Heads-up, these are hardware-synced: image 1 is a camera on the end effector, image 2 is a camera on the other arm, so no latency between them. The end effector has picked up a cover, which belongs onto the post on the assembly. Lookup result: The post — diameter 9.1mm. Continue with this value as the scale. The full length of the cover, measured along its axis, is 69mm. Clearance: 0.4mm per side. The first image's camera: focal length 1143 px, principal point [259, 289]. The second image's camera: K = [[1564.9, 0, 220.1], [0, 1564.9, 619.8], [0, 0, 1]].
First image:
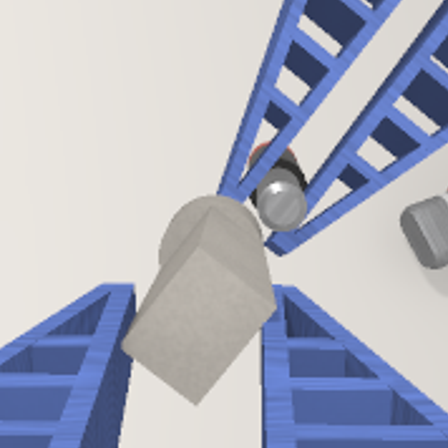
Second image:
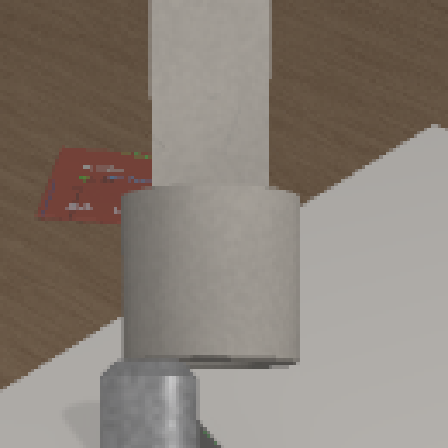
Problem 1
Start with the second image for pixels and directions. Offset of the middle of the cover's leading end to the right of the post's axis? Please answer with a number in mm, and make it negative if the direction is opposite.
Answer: 5.9

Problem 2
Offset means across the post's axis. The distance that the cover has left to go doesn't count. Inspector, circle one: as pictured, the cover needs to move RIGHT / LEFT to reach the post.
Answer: Left

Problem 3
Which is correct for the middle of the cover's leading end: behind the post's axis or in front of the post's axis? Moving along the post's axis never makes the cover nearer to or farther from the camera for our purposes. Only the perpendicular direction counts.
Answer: Behind

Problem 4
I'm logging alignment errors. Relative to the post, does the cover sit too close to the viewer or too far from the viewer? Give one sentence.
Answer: It sits too far from the viewer.
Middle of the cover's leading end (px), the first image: [214, 243]
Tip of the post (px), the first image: [282, 208]
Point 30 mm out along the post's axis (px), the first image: [287, 231]
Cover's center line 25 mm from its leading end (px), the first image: [209, 266]
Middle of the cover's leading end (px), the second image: [210, 364]
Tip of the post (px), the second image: [148, 361]
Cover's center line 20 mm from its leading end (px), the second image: [210, 158]
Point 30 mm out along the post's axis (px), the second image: [147, 23]
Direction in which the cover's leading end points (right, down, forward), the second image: [0.00, 0.99, 0.10]
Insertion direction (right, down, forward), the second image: [0.00, 0.99, 0.10]
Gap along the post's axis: 0.5 mm
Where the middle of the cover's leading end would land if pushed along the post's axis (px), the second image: [210, 369]
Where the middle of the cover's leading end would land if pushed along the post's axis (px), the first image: [214, 243]
